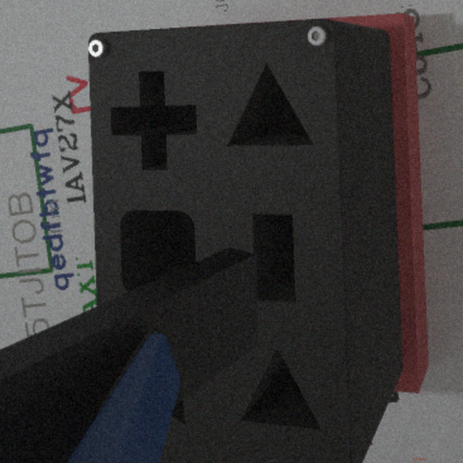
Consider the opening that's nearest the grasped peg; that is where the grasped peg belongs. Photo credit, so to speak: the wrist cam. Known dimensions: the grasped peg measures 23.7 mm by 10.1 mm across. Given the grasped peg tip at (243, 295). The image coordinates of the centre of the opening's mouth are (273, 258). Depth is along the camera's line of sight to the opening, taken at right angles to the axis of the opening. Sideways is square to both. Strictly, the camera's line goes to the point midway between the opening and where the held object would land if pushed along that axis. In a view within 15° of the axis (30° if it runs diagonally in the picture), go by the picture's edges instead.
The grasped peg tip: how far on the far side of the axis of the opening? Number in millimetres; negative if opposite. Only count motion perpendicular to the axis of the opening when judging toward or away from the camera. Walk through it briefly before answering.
Leading end at (243, 295), opening at (273, 258)
Gap along the axis ≈ 23.9 mm
Pushed straight in, it lands at (290, 257)
Its miss has a component of 14.2 px nearer to the camera
Scale that way ≈ 2.91 px/mm
Offset = 14.2 / 2.91 = 4.9 mm
=> -4.9
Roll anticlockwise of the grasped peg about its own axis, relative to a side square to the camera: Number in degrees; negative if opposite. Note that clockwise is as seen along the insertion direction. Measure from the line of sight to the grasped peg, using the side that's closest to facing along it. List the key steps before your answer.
Across its leading end, its midline runs from (242, 250) to (243, 340)
Square to the camera, that would run from (225, 253) to (261, 339)
So it's rolled about 32° clockwise
=> -32
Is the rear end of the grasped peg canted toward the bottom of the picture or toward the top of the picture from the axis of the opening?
Up
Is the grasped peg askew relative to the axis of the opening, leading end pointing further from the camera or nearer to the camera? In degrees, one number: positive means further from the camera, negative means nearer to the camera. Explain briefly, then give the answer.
If it were straight, the grasped peg would be seen about 42° from end-on
It's seen about 54° from end-on
Its rear end leans 54 - 42 = 12° further from the camera, so its leading end points nearer to the camera
=> -12
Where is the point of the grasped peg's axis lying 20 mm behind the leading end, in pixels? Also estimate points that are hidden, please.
(168, 338)
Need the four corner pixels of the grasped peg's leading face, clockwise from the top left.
(228, 247), (256, 253), (257, 345), (230, 335)
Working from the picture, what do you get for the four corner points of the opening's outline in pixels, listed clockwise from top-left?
(253, 214), (291, 215), (295, 302), (256, 300)
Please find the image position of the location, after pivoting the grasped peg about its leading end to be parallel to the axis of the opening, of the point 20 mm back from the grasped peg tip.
(186, 340)
